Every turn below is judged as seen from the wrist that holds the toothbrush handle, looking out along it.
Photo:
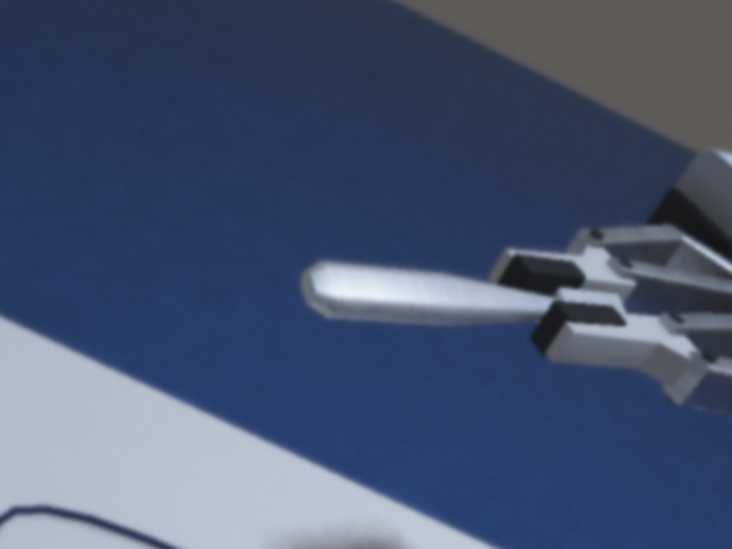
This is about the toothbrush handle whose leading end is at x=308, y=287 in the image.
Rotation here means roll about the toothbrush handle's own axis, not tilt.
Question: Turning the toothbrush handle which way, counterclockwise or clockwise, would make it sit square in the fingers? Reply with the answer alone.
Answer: Clockwise

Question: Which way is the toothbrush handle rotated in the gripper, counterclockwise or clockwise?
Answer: Counterclockwise
